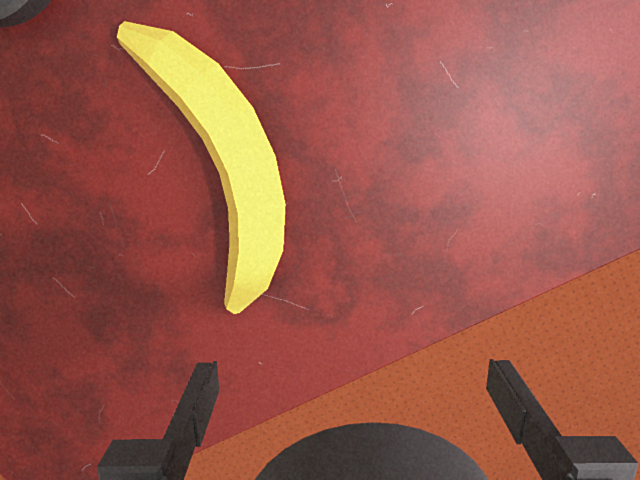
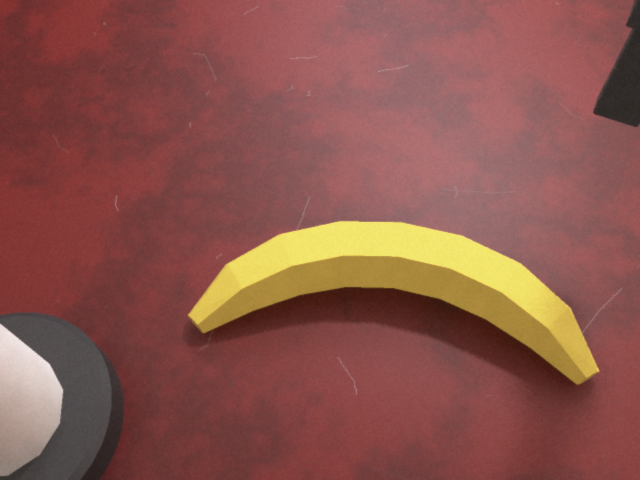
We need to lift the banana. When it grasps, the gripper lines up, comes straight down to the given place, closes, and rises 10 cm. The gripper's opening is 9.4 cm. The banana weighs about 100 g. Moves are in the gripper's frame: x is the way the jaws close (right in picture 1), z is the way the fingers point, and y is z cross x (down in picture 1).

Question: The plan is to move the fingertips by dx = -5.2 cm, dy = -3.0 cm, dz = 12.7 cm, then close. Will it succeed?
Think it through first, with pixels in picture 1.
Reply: Open fingertips: [171, 205] and [330, 203]
Their height above the table: 1.2 cm
Way in: clear.
The fingers overlap it by 1.7 cm from their tips.
Width at the pads: 3.4 cm
Once gripped, the pads press on it about 5° from head-on.
Weight: about 100 g
Center of mass: [230, 169], 2.5 cm horizontally from the middle of where it's gripped
The pads can hold that.
Answer: Yes.
